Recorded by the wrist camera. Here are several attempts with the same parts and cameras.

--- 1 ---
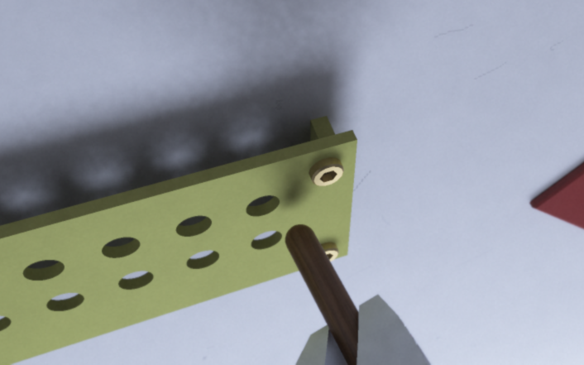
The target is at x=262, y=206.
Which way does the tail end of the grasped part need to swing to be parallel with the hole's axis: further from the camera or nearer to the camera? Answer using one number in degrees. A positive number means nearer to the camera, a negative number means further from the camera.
0
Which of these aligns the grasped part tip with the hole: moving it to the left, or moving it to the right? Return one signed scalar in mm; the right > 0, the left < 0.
-3.7
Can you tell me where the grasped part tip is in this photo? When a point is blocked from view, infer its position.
x=294, y=227
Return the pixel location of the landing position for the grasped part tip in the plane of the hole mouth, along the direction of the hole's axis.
x=288, y=213
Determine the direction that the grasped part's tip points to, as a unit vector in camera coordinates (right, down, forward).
[-0.47, -0.68, 0.56]

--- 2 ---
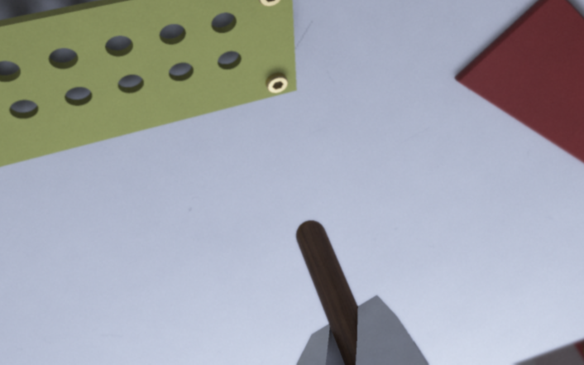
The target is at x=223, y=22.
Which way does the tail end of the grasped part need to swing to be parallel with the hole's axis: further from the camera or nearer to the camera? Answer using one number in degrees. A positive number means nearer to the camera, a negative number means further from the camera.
0
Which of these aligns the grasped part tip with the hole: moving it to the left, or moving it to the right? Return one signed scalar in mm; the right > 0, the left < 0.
0.0
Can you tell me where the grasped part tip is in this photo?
x=306, y=223
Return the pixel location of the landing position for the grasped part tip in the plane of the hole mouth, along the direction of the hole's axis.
x=223, y=22
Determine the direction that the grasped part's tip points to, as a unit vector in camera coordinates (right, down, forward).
[-0.37, -0.70, 0.61]

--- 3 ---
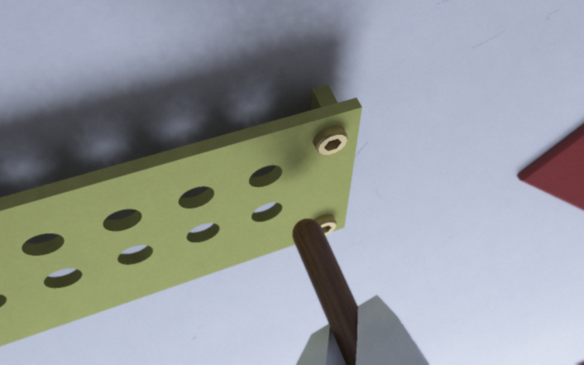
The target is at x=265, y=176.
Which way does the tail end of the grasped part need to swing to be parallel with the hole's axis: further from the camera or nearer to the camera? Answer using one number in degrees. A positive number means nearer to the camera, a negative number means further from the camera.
1
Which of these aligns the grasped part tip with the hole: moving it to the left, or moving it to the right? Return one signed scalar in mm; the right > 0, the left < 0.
-2.7
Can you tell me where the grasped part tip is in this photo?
x=302, y=221
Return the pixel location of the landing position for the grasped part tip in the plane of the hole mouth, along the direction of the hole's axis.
x=289, y=193
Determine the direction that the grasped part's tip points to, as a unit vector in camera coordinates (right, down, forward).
[-0.41, -0.74, 0.53]

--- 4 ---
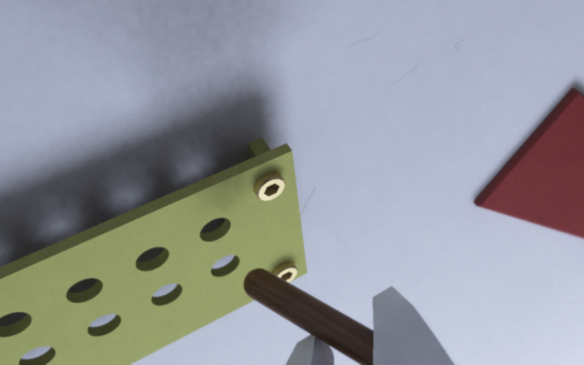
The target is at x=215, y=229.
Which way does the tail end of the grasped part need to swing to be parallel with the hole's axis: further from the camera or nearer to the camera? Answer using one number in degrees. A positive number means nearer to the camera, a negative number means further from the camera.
-7
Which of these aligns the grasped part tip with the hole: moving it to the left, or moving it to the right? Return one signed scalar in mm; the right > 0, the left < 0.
-0.9
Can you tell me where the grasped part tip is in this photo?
x=248, y=277
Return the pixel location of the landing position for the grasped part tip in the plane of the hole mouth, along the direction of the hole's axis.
x=225, y=236
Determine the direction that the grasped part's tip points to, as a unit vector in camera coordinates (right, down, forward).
[-0.79, -0.28, 0.55]

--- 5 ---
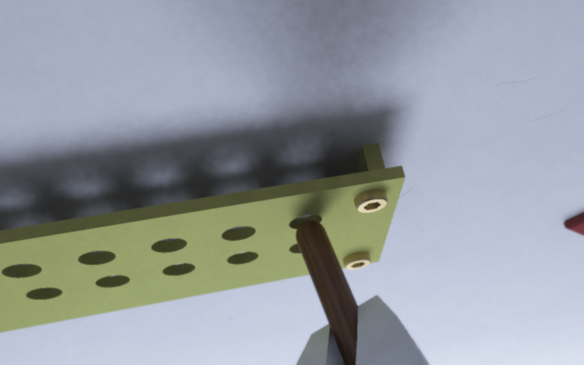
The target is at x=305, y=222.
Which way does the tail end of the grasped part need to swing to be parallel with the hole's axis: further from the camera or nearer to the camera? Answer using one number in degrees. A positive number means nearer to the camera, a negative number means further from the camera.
-9
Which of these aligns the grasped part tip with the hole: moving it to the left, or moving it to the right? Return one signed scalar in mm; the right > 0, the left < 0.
0.0
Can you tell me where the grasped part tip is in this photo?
x=306, y=223
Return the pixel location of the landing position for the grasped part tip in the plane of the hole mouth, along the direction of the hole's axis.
x=305, y=222
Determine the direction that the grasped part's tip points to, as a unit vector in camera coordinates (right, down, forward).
[-0.37, -0.70, 0.61]

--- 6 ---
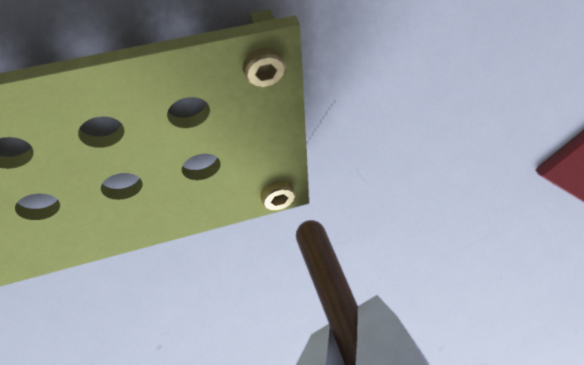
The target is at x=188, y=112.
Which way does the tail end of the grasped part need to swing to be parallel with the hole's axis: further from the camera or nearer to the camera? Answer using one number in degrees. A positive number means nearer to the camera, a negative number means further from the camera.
3
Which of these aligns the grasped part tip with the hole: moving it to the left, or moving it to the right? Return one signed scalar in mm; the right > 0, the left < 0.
-12.1
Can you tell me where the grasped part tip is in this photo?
x=306, y=223
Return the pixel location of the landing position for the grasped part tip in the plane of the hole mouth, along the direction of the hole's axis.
x=302, y=214
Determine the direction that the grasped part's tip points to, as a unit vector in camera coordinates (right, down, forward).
[-0.37, -0.70, 0.61]

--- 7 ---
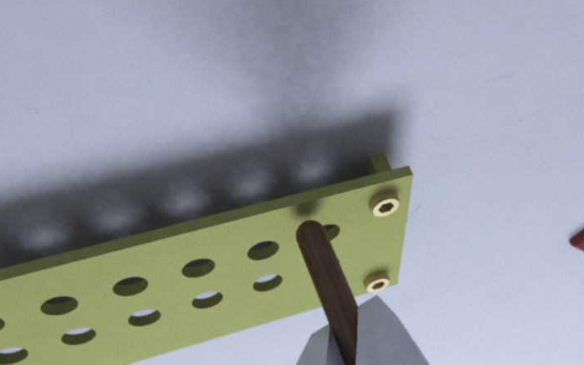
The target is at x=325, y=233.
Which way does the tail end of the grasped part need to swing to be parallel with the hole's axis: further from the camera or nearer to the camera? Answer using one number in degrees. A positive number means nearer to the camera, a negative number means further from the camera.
2
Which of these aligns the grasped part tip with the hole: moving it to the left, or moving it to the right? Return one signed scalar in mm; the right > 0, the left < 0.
2.6
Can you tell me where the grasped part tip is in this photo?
x=306, y=223
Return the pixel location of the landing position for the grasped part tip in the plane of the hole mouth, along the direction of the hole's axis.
x=304, y=218
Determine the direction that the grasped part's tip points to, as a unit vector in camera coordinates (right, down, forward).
[-0.37, -0.70, 0.61]
